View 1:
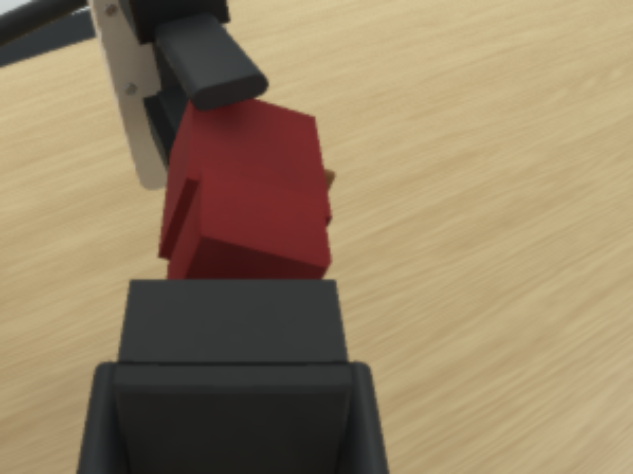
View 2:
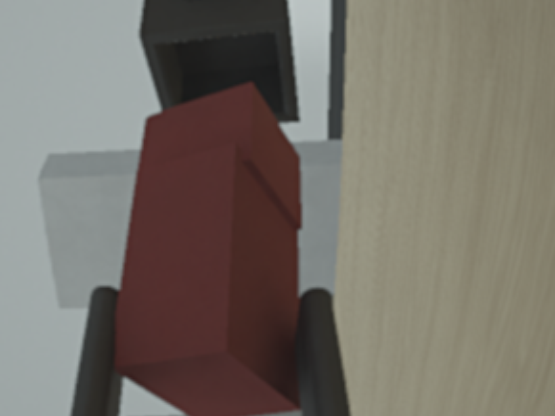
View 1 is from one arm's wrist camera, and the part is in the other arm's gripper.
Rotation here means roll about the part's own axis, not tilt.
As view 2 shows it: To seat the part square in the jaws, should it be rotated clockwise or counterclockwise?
clockwise
